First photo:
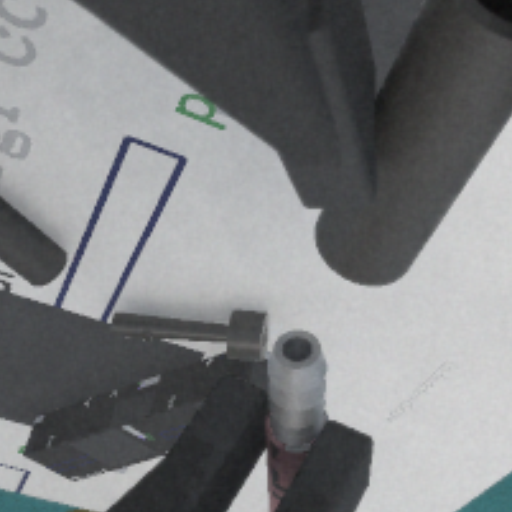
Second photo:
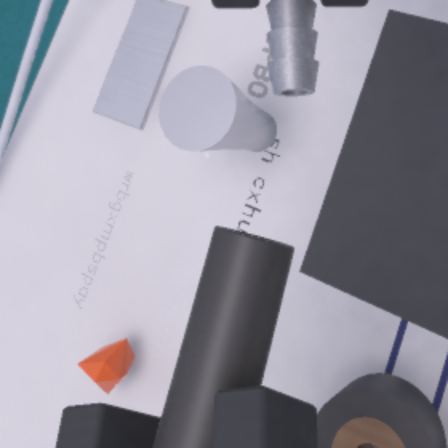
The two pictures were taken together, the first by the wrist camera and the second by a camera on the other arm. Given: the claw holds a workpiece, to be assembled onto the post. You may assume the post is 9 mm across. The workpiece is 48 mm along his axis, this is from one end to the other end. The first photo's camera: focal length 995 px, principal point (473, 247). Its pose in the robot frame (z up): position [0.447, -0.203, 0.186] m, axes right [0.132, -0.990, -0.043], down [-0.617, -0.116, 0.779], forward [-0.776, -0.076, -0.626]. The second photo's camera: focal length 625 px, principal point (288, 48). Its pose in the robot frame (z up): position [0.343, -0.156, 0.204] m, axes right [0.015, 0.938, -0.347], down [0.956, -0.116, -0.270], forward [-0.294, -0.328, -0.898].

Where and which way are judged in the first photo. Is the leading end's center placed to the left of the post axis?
No
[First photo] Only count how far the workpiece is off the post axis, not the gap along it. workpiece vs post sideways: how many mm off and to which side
8.8 mm, right
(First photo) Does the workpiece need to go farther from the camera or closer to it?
Closer to the camera, by 1.7 mm.
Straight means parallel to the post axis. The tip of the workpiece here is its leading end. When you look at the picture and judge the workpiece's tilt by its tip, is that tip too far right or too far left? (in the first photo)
The tip is too far left.
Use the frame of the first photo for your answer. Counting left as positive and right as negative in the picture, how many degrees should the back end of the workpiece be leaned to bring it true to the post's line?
14°
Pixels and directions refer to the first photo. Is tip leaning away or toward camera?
away
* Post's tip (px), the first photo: (297, 349)
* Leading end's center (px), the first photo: (364, 241)
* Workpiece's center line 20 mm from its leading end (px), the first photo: (414, 155)
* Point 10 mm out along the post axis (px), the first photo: (297, 308)
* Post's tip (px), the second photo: (294, 92)
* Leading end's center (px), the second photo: (255, 236)
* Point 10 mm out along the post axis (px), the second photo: (295, 152)
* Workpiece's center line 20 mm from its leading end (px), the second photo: (221, 362)
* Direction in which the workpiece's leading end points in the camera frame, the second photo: [0.25, -0.93, 0.26]
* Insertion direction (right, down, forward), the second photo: [-0.03, -0.97, 0.26]
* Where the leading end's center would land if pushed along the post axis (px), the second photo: (253, 99)
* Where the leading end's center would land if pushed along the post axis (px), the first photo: (357, 341)
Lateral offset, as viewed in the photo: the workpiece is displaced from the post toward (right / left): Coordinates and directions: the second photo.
Left
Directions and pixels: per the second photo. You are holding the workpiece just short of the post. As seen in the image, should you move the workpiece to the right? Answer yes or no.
Yes
